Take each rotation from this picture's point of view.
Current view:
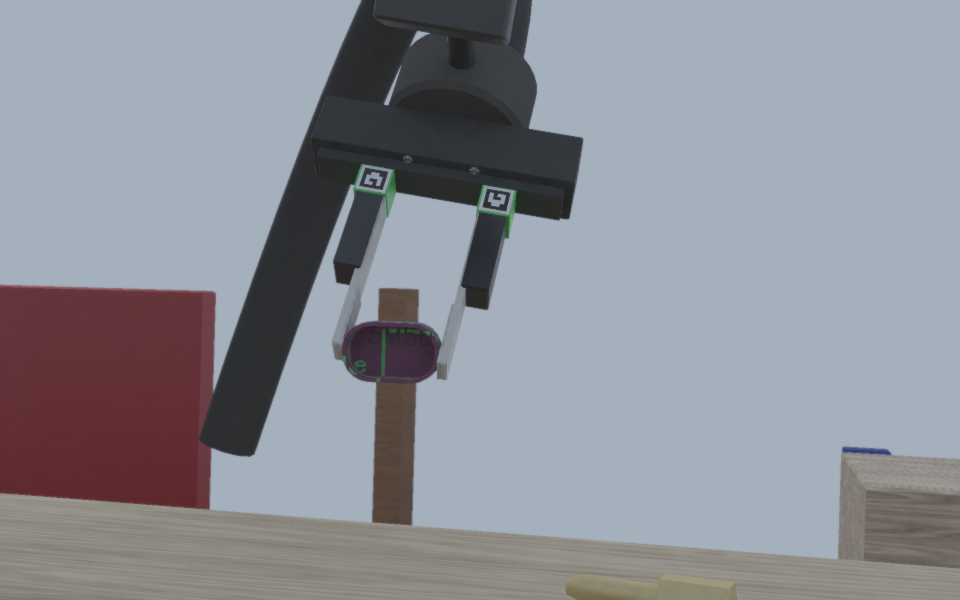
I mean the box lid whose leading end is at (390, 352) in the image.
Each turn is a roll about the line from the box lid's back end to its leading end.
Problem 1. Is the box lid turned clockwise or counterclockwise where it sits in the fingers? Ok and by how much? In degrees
counterclockwise, 9°
